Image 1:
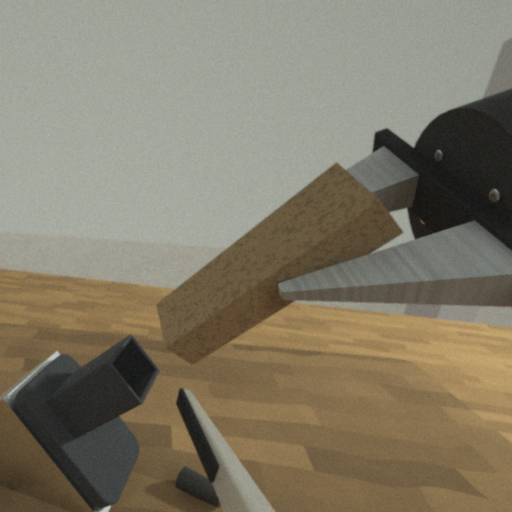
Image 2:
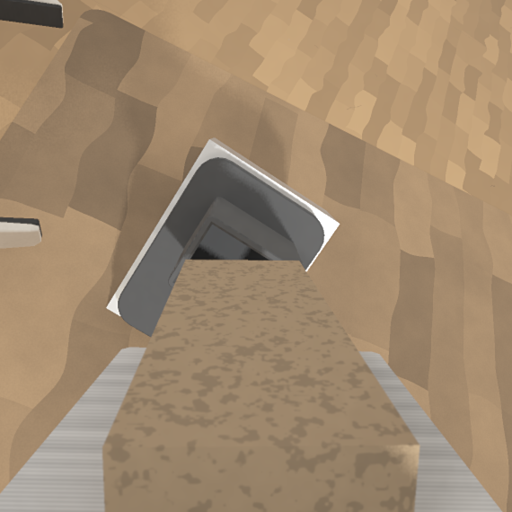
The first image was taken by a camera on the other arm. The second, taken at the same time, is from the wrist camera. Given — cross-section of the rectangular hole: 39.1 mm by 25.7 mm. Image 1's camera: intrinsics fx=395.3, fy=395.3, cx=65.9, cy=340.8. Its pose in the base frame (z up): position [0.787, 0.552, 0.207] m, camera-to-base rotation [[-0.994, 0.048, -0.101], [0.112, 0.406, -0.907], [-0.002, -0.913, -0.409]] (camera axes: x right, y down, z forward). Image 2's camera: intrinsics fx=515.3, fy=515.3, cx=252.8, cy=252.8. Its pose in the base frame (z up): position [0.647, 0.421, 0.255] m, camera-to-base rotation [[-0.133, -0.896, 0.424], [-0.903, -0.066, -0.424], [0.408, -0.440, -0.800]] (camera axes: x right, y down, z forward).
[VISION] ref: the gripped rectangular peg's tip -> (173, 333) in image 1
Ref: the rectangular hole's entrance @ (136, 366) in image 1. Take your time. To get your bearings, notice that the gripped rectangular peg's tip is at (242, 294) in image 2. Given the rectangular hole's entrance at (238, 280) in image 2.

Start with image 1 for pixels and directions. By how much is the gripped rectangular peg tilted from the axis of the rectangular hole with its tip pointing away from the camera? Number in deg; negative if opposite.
1
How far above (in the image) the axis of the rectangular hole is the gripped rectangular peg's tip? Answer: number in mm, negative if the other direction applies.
5
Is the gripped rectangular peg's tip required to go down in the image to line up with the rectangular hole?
Yes
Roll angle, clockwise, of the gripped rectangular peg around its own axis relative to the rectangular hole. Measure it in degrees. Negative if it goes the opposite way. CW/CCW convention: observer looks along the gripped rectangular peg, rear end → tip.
-32
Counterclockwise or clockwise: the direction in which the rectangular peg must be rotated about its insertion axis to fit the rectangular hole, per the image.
clockwise
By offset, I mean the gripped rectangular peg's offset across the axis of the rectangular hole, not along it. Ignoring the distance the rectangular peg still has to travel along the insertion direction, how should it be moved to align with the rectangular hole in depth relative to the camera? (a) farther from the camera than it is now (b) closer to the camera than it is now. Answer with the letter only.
a
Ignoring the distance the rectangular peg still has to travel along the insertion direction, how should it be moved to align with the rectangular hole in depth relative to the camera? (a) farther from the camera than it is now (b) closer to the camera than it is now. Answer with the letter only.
a
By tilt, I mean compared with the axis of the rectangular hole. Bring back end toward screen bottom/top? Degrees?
Toward screen bottom, 3°
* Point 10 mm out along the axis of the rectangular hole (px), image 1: (149, 358)
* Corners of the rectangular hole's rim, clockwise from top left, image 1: (132, 338), (156, 369), (140, 398), (113, 363)
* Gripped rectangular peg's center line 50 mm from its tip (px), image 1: (252, 277)
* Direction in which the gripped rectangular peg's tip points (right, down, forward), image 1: [-0.62, 0.54, 0.57]
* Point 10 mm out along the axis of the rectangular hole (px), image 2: (238, 288)
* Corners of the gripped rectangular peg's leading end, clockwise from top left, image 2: (185, 259), (299, 260), (296, 327), (185, 327)
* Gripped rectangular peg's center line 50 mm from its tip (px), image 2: (247, 354)
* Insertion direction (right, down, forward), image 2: [-0.01, -0.24, 0.97]
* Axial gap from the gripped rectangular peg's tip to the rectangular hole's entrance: 32 mm
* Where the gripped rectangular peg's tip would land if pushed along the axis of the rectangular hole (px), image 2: (242, 266)
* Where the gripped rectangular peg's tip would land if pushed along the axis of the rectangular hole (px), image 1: (130, 360)
